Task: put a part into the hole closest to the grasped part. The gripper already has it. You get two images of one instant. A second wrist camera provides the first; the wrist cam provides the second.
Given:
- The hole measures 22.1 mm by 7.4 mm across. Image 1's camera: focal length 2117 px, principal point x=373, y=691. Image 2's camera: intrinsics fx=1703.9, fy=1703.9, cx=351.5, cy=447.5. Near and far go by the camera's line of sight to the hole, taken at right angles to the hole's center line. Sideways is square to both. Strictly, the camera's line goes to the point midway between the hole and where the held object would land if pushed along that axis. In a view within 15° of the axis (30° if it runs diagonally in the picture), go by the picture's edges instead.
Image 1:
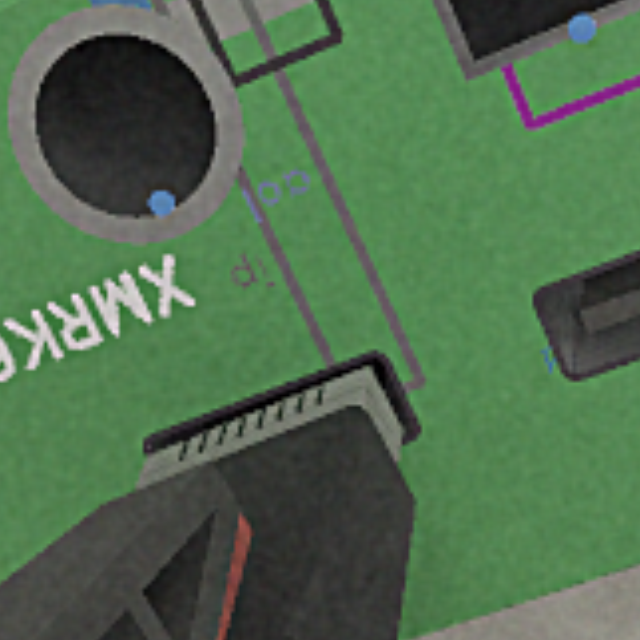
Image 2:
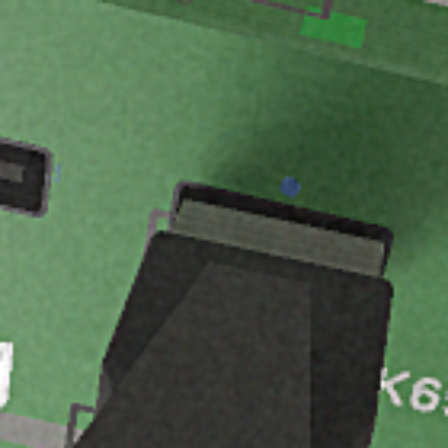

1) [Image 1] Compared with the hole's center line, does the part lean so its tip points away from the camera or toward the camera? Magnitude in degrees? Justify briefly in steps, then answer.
If it were straight, the part would be seen about 27° from end-on
It's seen about 29° from end-on
Its tail end leans 29 - 27 = 2° away from the camera, so its tip points toward the camera
Final answer: toward, 2°

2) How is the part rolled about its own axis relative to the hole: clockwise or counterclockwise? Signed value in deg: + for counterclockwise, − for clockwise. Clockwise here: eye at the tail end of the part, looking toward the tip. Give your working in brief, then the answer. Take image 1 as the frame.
Across its tip, its midline runs from x=164, y=487 to x=387, y=397
Matched to the hole, that would run from x=162, y=485 to x=388, y=400
So it's rolled about 1° counterclockwise
Final answer: 1

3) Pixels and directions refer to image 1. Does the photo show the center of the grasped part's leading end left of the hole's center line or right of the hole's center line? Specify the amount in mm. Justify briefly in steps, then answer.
Tip at x=273, y=443, hole at x=280, y=438
Gap along the axis ≈ 1.4 mm
Pushed straight in, it lands at x=276, y=436
Its miss has a component of 3.9 px left
Scale that way ≈ 11.83 px/mm
Offset = 3.9 / 11.83 = 0.3 mm
Final answer: left, 0.3 mm
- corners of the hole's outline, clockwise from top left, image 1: x=146, y=443, x=380, y=355, x=416, y=432, x=185, y=516
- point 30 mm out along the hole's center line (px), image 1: x=211, y=608
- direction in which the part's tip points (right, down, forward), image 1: [0.09, -0.57, 0.82]
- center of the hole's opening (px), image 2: x=278, y=238
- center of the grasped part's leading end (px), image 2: x=279, y=247
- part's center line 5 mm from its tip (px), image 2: x=273, y=270
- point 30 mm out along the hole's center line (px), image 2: x=238, y=412
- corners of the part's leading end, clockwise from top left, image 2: x=183, y=197, x=385, y=241, x=372, y=296, x=174, y=253
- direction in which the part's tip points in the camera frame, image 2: [0.09, -0.57, 0.82]
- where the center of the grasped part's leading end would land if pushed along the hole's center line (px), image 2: x=280, y=240
